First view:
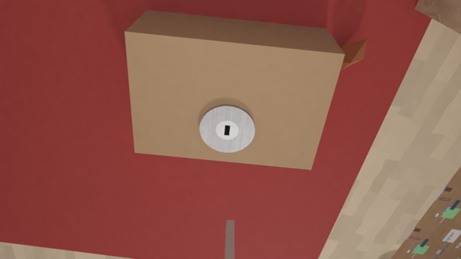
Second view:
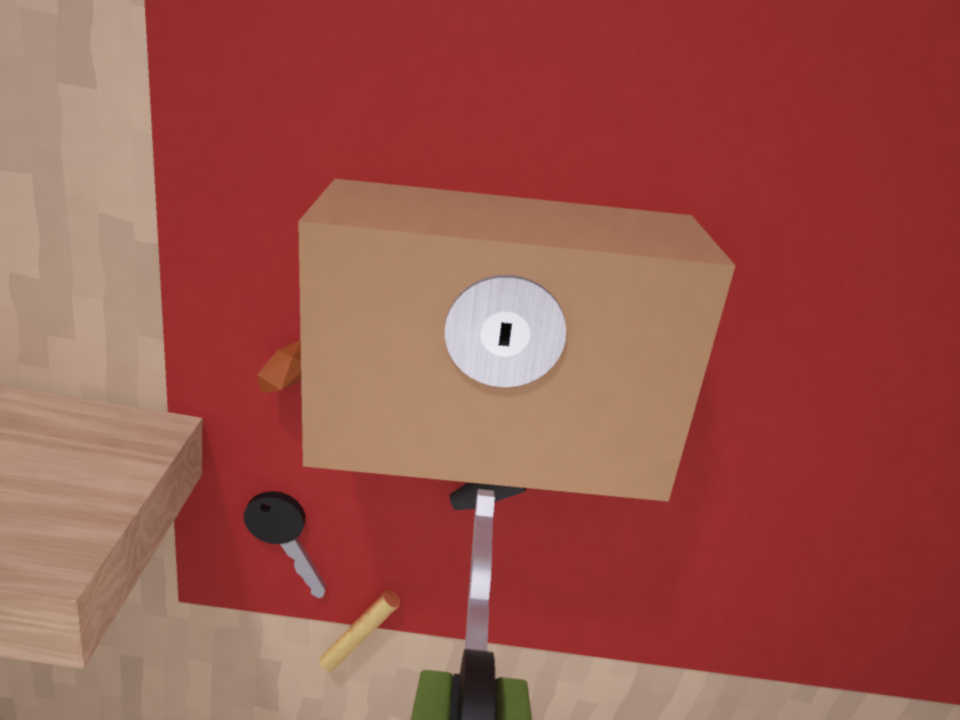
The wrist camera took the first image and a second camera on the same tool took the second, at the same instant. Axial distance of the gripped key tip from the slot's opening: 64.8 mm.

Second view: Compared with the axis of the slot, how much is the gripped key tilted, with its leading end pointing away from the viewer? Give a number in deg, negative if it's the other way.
-10.5
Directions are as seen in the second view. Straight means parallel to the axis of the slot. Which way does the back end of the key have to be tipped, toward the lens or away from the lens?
Toward the lens
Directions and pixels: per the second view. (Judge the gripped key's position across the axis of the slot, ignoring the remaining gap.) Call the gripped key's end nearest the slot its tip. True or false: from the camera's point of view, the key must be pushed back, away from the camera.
True
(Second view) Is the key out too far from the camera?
No
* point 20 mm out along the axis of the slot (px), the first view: [225, 151]
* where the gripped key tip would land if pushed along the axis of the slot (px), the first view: [234, 131]
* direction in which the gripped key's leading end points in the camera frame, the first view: [0.01, -0.38, 0.92]
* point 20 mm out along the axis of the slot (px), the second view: [506, 372]
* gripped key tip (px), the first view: [229, 222]
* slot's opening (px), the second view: [505, 334]
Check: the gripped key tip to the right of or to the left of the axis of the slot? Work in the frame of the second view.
left
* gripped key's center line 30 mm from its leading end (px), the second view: [475, 659]
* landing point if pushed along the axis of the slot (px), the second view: [488, 332]
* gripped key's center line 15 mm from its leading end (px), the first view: [229, 249]
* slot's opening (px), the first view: [227, 130]
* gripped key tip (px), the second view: [485, 493]
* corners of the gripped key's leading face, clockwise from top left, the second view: [478, 489], [493, 490], [492, 498], [476, 496]
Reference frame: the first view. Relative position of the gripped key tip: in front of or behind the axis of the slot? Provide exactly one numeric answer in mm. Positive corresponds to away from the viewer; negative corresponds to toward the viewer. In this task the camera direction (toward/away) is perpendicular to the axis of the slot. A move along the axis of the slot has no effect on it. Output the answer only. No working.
+0.3
